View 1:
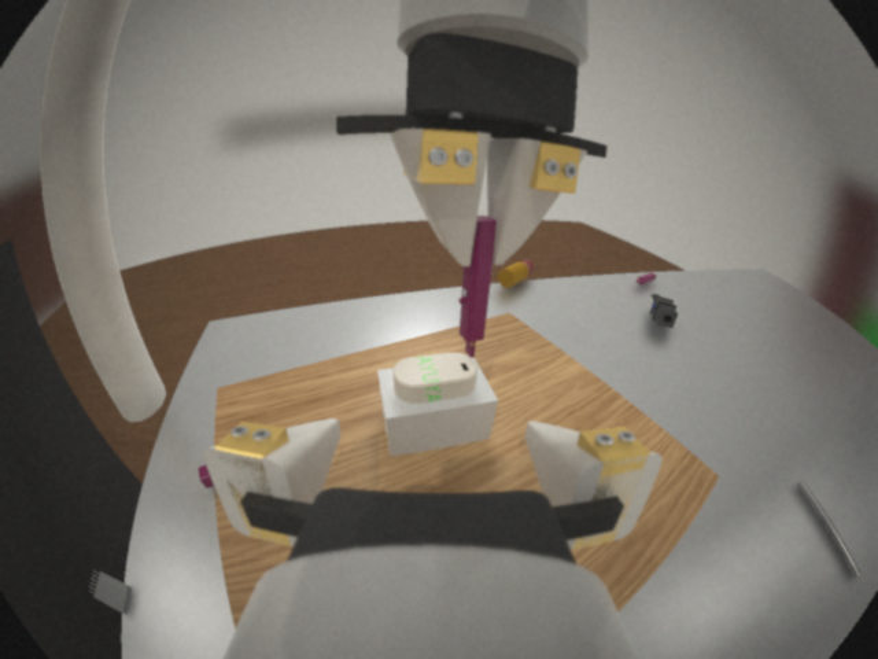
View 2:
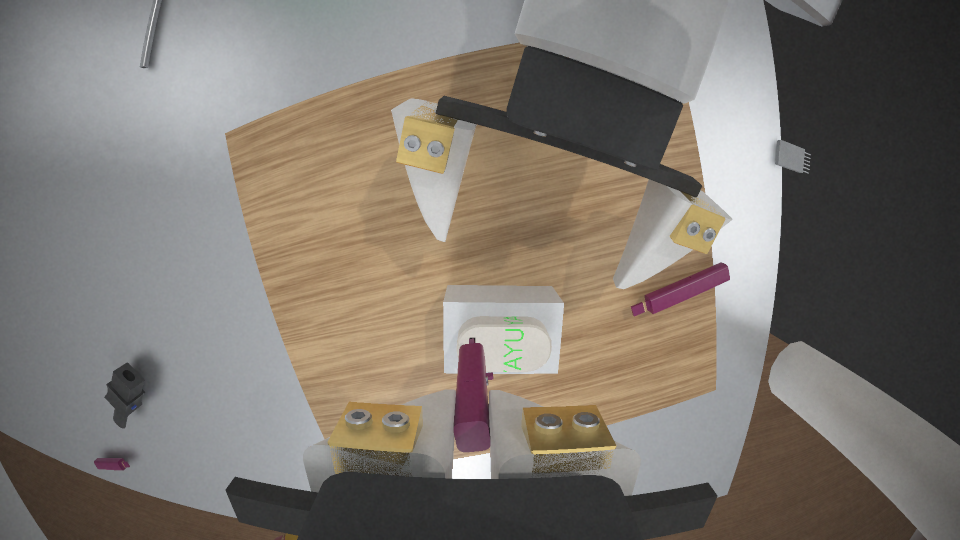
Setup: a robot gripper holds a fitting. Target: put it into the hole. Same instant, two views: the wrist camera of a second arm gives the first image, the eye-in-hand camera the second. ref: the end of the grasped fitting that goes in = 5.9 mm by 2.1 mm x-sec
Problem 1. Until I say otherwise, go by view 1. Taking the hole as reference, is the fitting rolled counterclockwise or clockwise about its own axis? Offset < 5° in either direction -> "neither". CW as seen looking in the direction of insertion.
counterclockwise

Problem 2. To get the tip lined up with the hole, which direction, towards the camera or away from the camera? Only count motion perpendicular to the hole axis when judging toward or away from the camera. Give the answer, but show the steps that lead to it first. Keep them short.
View 1: tip at (469, 354), hole at (464, 366)
View 2: tip at (472, 344), hole at (472, 344)
Let g be the gap along the axis, d the offset away from view 1's camera, and s the offset to the right in view 1
s ≈ 1.7 mm
In view 1 it looks 6.3 mm out along the axis: 0.79 g + 0.62 d = 6.3
In view 2 it looks 0.3 mm out along the axis: 0.39 g + 0.85 d - 0.35 s = 0.3
Solving: g = 11.2 mm, d = -4.1 mm
So: away

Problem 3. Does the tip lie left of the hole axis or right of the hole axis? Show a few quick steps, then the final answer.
Tip at (469, 354), hole at (464, 366)
Gap along the axis ≈ 11.3 mm
Pushed straight in, it lands at (467, 372)
Its miss has a component of 3.4 px right
Scale that way ≈ 1.97 px/mm
Offset = 3.4 / 1.97 = 1.7 mm
So: right

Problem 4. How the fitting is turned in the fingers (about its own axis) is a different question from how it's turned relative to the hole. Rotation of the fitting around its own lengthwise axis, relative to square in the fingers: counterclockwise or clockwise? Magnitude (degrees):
9° counterclockwise

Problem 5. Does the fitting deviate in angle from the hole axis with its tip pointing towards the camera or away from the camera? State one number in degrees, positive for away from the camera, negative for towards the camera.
0

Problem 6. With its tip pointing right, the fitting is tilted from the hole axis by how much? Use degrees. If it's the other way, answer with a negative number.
0
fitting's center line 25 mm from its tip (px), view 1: (474, 307)
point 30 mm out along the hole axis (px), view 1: (469, 315)
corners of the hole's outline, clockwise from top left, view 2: (469, 337), (475, 337), (475, 350), (469, 350)
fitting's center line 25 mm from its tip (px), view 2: (472, 372)
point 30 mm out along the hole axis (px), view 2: (472, 374)
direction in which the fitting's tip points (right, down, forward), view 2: [-0.02, -0.23, 0.97]
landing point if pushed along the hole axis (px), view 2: (472, 334)
